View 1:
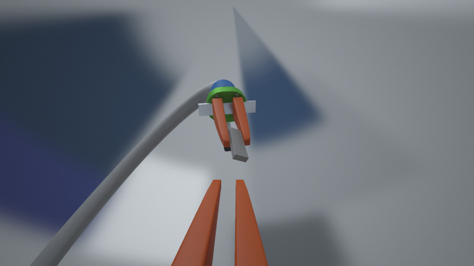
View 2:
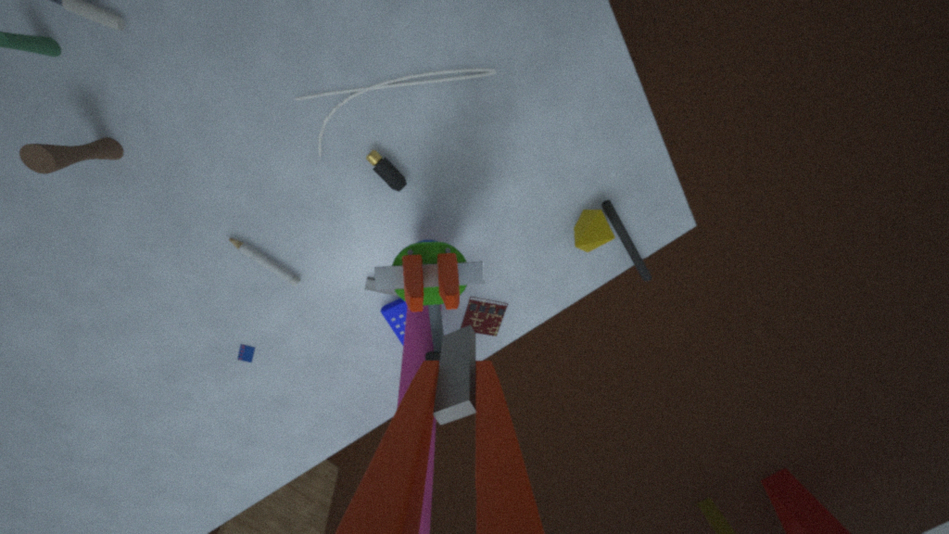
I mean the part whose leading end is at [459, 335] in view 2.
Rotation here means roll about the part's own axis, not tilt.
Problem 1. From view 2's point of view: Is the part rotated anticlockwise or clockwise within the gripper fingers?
anticlockwise

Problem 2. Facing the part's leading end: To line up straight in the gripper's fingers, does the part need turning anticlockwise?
yes

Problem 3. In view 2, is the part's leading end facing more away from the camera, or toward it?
away
